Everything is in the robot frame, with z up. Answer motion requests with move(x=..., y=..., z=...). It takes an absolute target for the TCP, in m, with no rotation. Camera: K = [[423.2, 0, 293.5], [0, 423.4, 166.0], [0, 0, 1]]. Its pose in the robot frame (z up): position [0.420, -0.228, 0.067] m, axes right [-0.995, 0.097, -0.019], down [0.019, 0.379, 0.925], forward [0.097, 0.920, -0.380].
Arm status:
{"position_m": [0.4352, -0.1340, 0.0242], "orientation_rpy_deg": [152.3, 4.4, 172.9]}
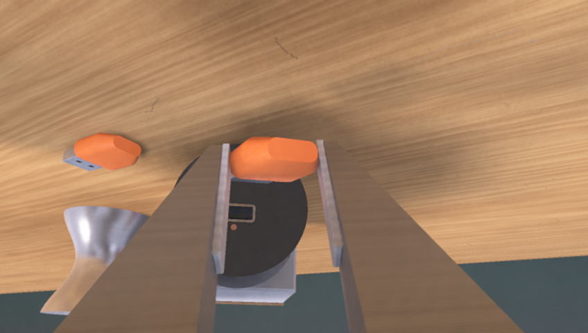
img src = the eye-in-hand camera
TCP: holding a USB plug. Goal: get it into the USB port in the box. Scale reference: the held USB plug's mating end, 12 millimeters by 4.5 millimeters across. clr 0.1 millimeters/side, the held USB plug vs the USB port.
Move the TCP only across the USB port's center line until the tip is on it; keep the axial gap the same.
move(x=0.4389, y=-0.1348, z=0.0266)
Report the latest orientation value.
[152.3, 4.4, 172.9]
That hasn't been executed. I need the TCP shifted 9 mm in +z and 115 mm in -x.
move(x=0.3202, y=-0.1340, z=0.0332)
